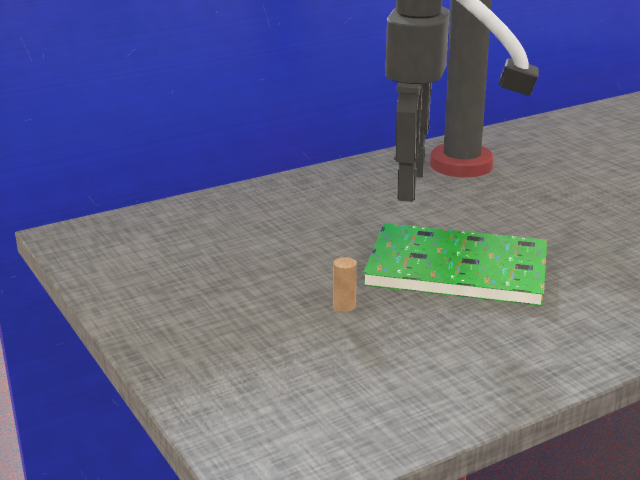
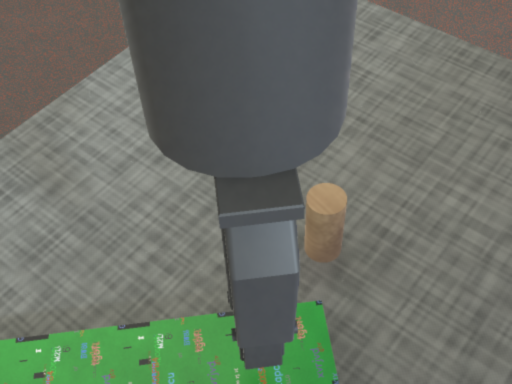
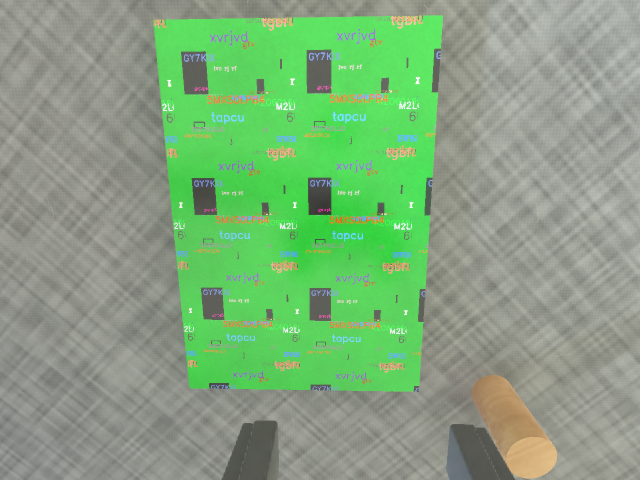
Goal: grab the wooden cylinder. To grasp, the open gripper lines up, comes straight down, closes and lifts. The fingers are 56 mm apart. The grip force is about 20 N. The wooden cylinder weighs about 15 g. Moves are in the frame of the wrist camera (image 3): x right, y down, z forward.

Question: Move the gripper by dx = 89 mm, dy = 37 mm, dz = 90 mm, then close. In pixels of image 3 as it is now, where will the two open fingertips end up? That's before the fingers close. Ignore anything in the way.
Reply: (455, 430) and (557, 432)

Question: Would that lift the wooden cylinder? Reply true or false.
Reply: true

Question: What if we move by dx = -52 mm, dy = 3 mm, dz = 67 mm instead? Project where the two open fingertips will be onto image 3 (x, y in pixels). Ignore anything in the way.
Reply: (187, 382) and (299, 383)

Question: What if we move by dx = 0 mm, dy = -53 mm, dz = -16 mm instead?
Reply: (273, 290) and (465, 292)

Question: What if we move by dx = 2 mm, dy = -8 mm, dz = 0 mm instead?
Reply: (285, 419) and (454, 422)

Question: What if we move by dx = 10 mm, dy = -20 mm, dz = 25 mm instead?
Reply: (309, 362) and (451, 364)

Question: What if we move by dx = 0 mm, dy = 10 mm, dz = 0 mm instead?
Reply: (278, 473) and (447, 477)

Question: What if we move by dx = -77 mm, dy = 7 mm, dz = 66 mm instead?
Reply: (138, 390) and (250, 392)
